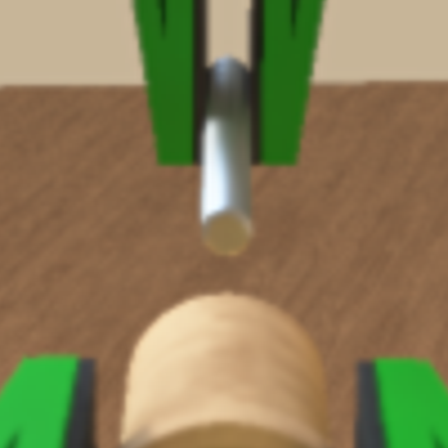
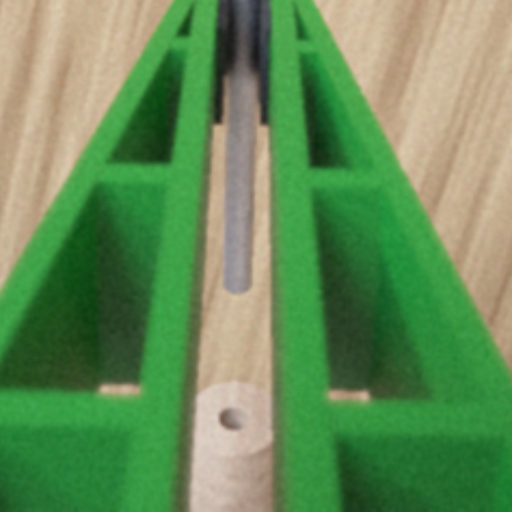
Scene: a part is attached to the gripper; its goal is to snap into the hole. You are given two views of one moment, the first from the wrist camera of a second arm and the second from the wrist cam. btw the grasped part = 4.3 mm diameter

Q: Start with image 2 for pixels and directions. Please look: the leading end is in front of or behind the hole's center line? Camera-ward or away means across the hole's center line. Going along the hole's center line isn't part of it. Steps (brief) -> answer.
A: Image 2: leading end at (237, 287), hole at (234, 417)
Image 1: leading end at (226, 233), hole at (226, 385)
Let g be the gap along the axis, d the offset away from image 2's camera, and s the offset to the right in image 2
s ≈ -0.1 mm
In image 2 it looks 16.5 mm out along the axis: 0.7 g + 0.71 d = 16.5
In image 1 it looks 12.3 mm out along the axis: 0.41 g - 0.91 d = 12.3
Solving: g = 25.6 mm, d = -2.0 mm
=> In front
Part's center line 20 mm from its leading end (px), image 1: (227, 157)
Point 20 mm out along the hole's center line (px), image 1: (227, 281)
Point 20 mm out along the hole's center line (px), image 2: (237, 308)
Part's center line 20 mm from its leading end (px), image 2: (240, 164)
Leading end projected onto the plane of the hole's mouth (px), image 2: (233, 428)
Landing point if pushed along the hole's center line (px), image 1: (225, 359)
